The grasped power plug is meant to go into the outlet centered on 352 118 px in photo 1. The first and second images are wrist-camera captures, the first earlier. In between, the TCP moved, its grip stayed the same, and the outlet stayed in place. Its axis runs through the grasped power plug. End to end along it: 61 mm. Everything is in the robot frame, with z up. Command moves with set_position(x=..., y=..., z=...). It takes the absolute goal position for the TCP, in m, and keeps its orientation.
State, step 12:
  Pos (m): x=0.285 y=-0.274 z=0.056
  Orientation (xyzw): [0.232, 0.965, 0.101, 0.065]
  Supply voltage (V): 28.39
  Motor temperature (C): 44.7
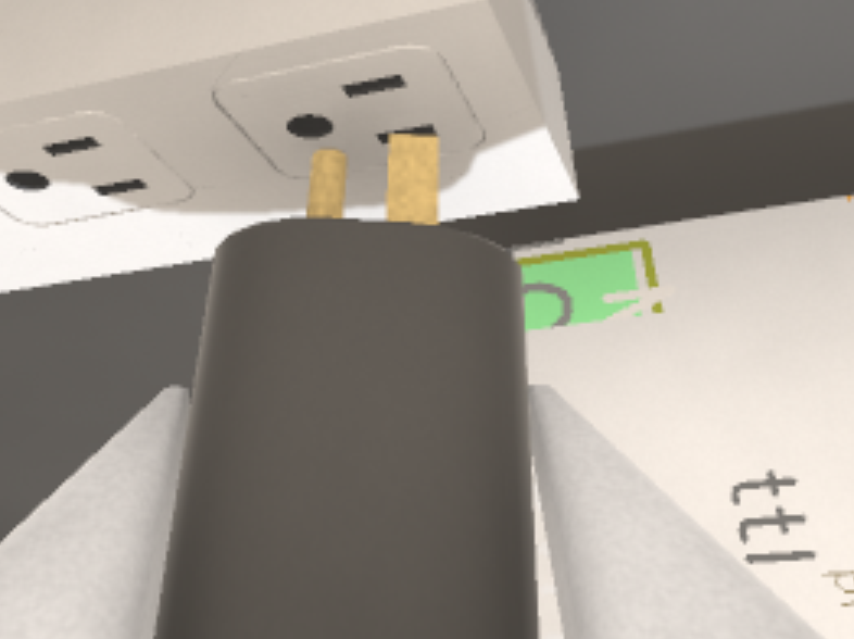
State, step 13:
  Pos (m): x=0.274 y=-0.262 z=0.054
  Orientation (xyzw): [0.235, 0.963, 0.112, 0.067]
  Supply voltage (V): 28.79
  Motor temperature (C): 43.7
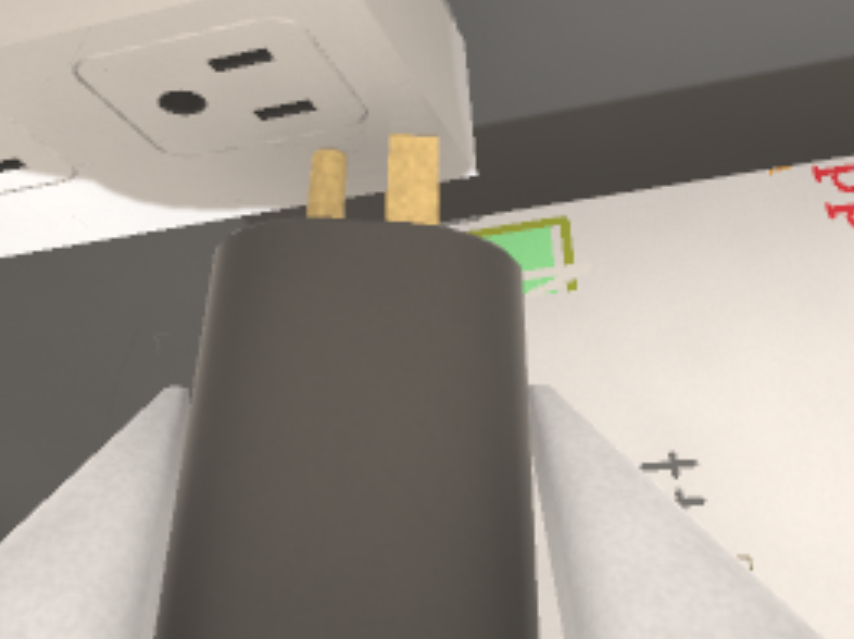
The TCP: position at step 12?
x=0.285 y=-0.274 z=0.056
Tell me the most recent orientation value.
[0.235, 0.963, 0.112, 0.067]
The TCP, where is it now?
x=0.274 y=-0.262 z=0.054
